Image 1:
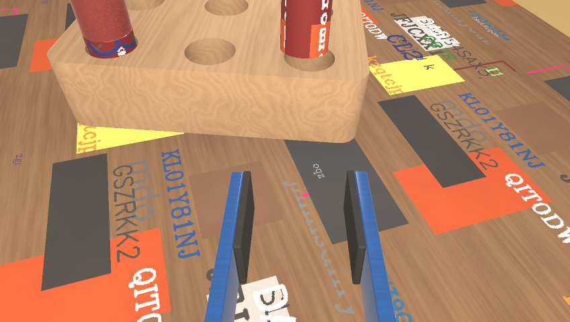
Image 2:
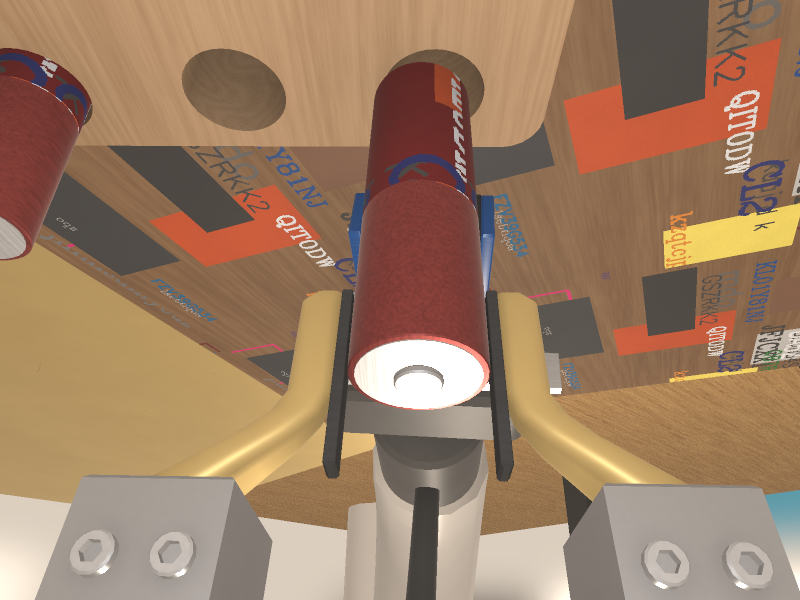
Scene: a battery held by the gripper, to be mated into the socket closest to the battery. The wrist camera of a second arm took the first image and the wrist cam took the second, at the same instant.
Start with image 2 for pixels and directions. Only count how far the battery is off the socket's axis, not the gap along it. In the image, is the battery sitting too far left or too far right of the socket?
Left
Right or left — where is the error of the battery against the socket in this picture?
Left
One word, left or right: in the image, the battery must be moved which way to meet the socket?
right
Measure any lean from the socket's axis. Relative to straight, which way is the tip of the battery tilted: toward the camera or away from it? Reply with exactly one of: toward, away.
away
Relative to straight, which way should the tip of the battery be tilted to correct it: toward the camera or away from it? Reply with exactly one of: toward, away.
toward
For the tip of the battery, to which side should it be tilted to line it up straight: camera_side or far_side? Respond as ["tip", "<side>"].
["tip", "camera_side"]
